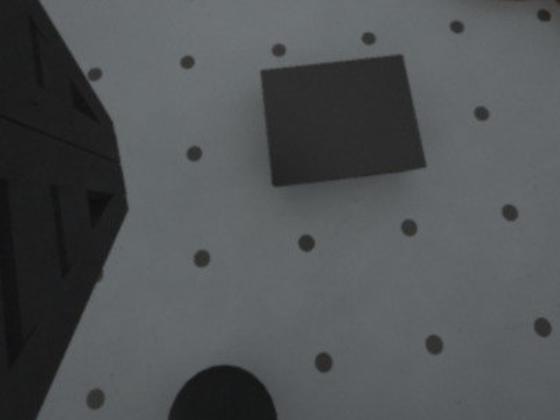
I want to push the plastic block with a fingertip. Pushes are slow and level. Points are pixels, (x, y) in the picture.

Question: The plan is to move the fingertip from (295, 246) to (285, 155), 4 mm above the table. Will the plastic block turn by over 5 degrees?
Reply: Yes
